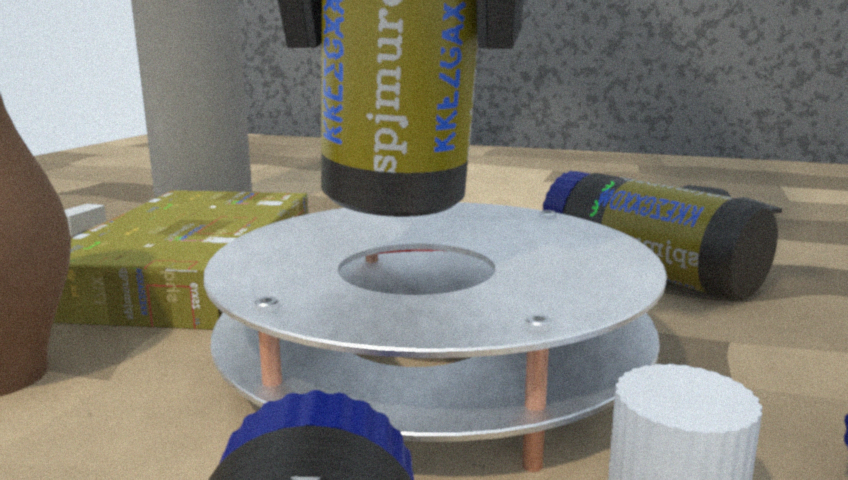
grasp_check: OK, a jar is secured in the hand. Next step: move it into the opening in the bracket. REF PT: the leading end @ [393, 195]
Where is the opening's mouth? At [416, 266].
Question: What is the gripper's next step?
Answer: Tilt the jar's rear end 3.5° left and 4.8° away from the camera, pivoting on its leading end. Shift the jar 6.3 mm right and 4.1 mm away from the camera. Then guide it straight in.
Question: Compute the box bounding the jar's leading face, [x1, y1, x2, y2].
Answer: [328, 176, 457, 216]
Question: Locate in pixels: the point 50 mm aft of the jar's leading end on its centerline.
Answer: [402, 4]
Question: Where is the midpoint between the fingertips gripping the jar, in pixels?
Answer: [405, 38]
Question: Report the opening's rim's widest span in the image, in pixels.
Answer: 158 px
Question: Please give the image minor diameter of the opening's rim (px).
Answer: 51 px
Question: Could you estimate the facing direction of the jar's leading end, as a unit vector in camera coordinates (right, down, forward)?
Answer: [-0.06, 0.93, 0.36]
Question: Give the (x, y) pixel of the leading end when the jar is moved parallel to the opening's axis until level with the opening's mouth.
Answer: [394, 271]
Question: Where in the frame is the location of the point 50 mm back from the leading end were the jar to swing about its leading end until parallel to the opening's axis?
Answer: [389, 3]
